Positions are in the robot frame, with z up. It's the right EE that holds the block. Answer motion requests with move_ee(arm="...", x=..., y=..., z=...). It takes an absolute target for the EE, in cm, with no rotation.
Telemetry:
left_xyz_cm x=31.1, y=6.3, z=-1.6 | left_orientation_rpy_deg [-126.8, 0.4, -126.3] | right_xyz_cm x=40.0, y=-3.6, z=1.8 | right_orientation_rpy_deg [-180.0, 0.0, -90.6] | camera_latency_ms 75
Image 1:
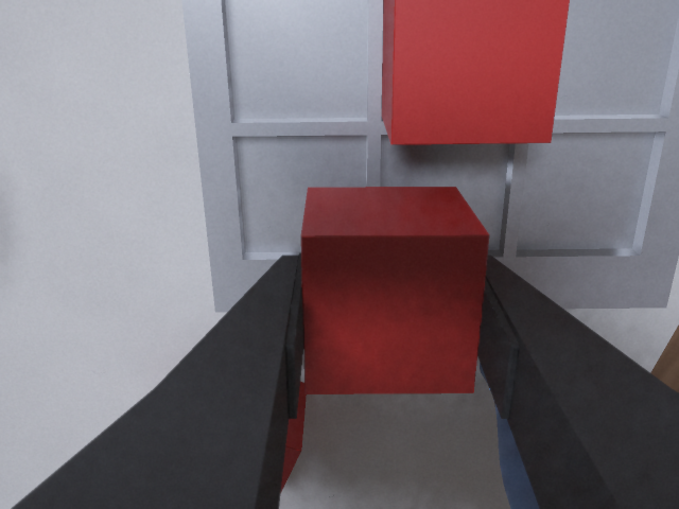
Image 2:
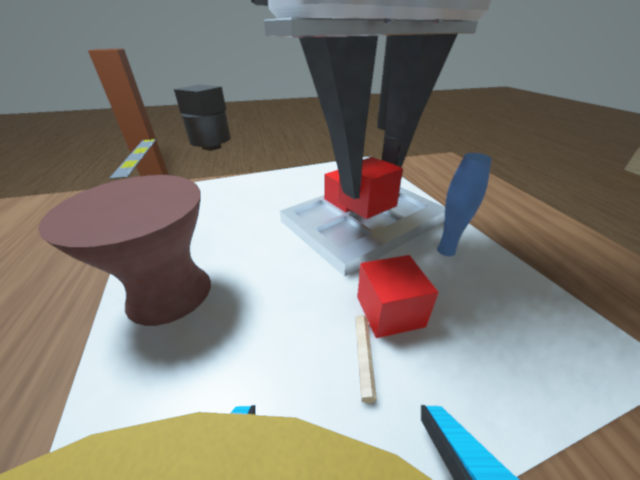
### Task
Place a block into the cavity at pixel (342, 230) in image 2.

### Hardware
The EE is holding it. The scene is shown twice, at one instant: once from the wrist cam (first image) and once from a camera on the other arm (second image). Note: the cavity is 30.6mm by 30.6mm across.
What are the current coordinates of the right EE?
x=40.0, y=-3.6, z=1.8
